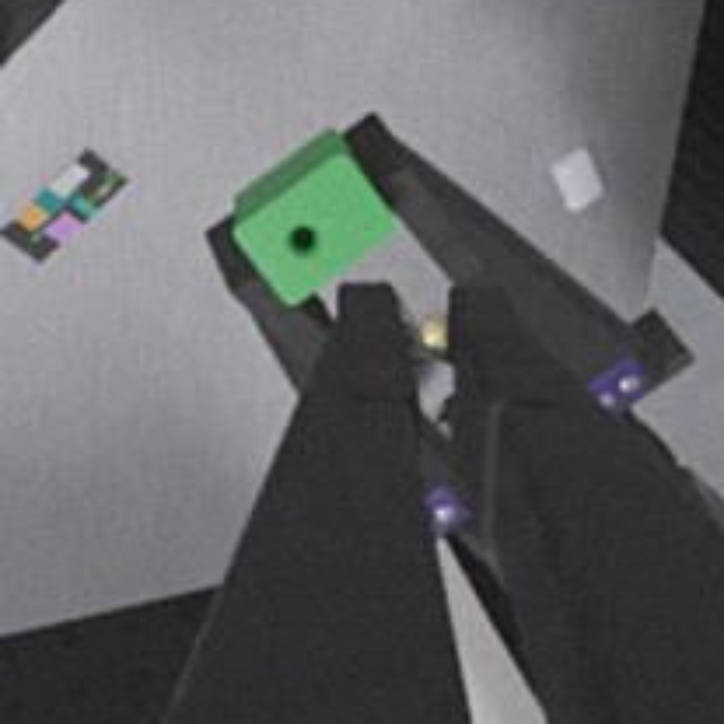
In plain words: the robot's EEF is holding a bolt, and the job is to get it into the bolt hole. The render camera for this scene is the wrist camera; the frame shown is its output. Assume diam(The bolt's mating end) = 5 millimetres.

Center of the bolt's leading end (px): [381, 291]
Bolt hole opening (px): [303, 240]
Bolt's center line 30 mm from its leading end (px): [417, 358]
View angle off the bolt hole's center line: 18 deg
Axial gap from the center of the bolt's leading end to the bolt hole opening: 29 mm
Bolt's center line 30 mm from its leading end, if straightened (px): [404, 359]
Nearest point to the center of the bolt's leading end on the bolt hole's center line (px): [313, 289]
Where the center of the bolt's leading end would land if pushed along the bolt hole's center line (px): [364, 242]
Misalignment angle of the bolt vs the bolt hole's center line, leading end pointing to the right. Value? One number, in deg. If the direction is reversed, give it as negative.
-4
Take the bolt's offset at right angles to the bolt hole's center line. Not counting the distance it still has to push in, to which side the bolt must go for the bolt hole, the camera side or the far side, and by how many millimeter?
To the camera side, 4 mm.
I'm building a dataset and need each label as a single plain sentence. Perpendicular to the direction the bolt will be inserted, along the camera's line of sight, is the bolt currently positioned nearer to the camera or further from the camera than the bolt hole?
It is positioned further from the camera.
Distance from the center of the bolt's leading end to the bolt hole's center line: 12 mm
